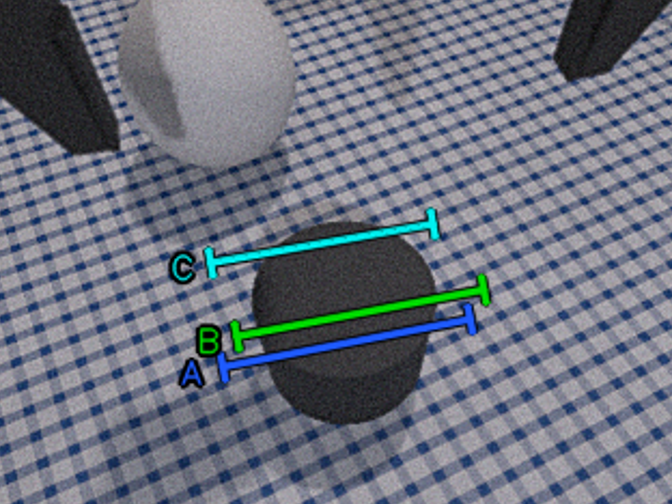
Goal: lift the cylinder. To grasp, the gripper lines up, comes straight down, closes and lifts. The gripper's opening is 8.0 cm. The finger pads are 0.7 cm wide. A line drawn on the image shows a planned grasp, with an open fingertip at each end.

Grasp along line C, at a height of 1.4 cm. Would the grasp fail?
Yes.
